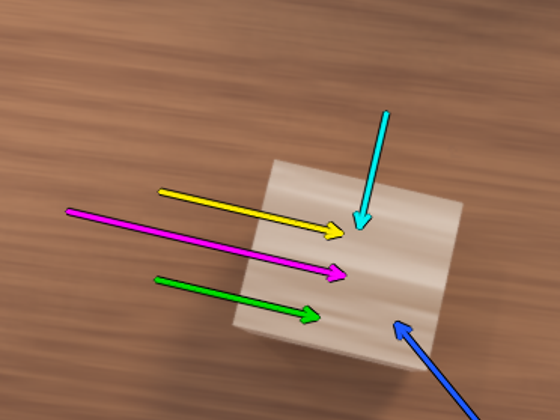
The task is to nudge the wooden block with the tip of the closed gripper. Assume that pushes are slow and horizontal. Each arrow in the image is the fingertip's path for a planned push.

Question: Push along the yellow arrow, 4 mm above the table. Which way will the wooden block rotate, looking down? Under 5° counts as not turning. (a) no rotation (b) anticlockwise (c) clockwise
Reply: c

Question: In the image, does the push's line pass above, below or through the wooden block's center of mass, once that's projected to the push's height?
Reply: Above it
